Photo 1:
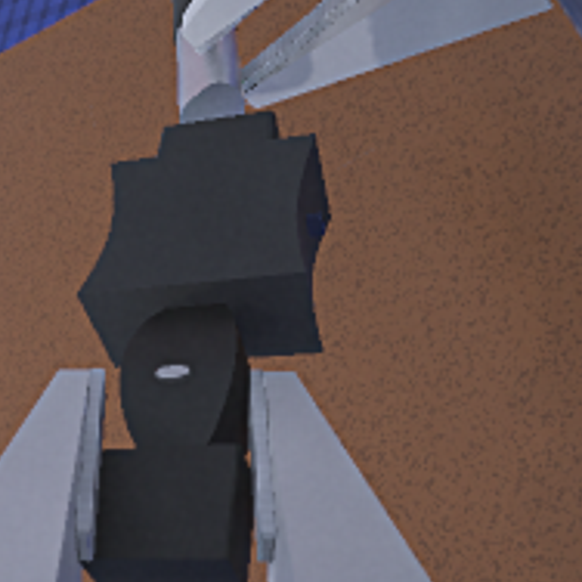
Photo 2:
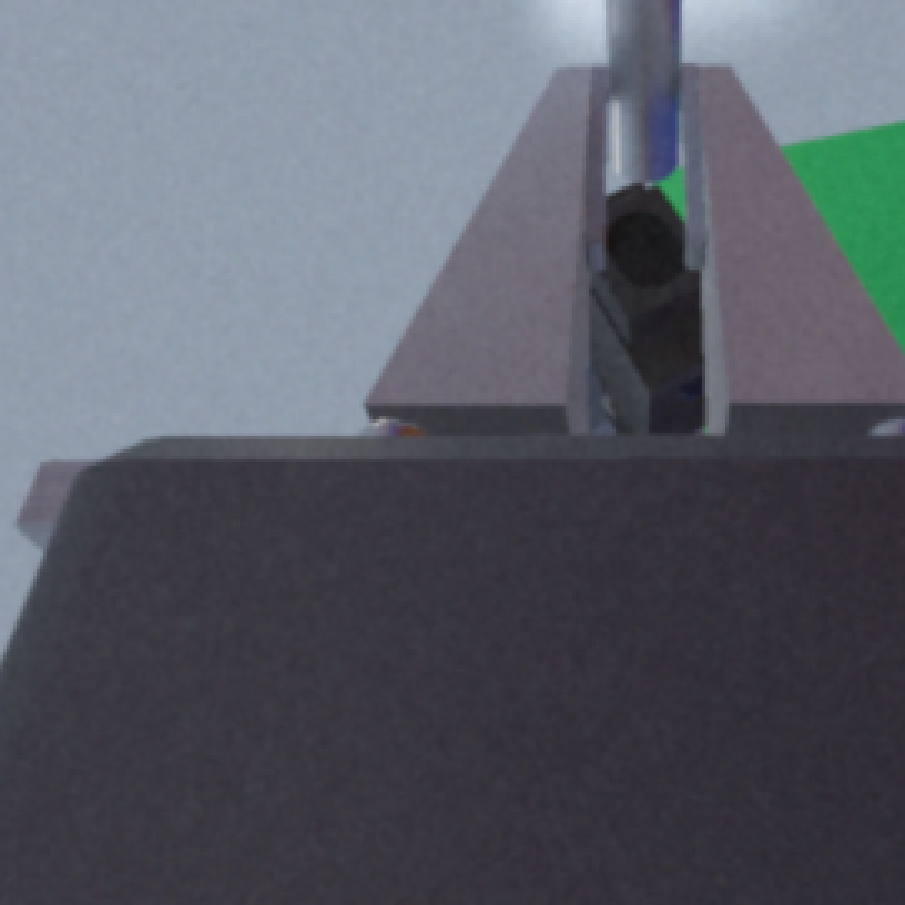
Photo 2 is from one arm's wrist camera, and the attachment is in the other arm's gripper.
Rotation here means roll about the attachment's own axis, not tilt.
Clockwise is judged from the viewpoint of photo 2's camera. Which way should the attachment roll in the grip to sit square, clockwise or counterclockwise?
Counterclockwise
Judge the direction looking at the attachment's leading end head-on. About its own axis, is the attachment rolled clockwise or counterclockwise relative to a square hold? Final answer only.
Clockwise
